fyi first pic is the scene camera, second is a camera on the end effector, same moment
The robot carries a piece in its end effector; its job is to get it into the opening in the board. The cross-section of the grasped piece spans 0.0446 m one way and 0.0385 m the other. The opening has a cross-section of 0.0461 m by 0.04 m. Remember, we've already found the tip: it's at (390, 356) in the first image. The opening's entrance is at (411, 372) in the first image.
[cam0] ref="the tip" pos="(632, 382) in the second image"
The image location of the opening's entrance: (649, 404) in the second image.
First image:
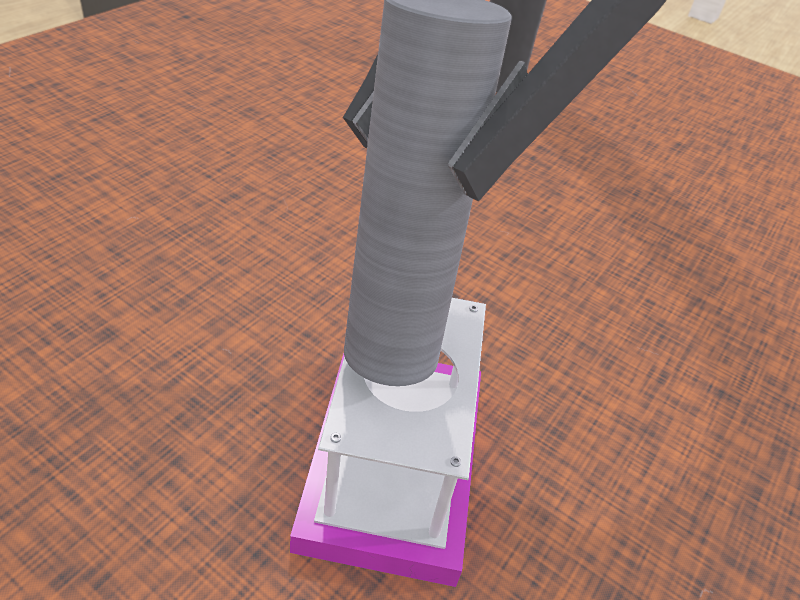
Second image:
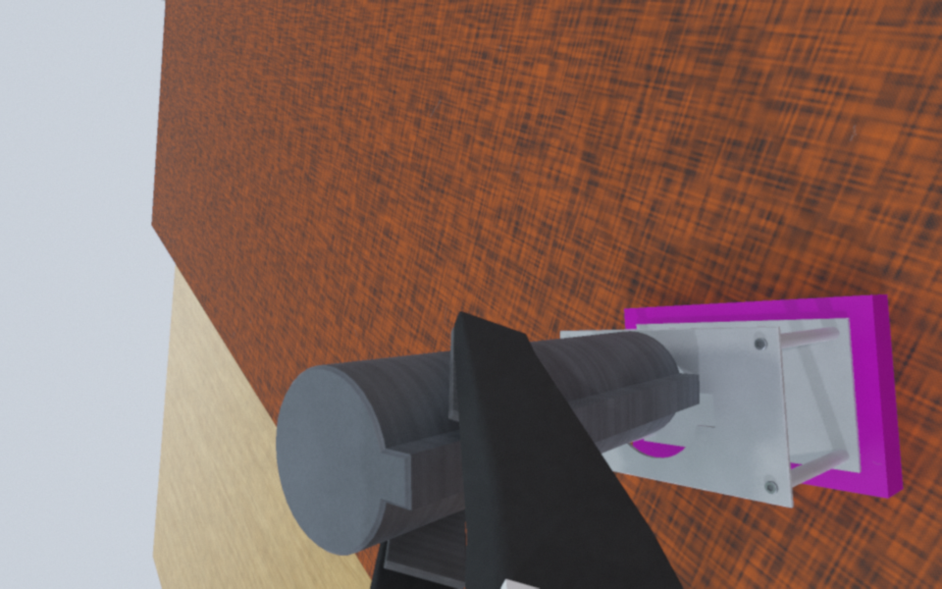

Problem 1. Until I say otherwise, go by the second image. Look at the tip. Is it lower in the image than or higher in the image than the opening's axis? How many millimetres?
Higher, 9 mm
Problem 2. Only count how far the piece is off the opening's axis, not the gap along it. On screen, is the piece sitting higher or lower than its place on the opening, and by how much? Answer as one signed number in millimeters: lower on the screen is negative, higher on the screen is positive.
+9 mm
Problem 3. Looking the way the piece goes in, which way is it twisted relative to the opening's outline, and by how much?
Clockwise, 3°
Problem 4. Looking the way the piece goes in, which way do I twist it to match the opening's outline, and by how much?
Counterclockwise, 3°
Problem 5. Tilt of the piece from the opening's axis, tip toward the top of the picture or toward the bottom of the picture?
Up
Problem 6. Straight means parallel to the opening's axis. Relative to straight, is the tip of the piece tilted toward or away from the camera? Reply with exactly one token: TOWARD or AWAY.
AWAY
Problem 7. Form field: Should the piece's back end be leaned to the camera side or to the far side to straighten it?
The back end should be leaned 10° to the far side.
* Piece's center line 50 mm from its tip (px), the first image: (408, 250)
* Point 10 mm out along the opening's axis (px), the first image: (414, 356)
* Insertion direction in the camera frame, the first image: [-0.11, 0.71, 0.69]
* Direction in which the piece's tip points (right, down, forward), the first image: [-0.14, 0.82, 0.55]
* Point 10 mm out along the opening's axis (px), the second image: (633, 408)
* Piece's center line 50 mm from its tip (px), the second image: (556, 401)
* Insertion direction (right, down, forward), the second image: [0.79, -0.02, 0.62]
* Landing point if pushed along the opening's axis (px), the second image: (646, 380)
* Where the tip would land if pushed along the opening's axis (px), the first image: (388, 369)
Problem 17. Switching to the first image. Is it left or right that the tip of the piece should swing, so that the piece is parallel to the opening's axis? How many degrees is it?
0°
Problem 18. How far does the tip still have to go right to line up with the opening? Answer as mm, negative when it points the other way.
9
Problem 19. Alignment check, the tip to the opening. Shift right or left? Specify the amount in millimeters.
Right, 9 mm
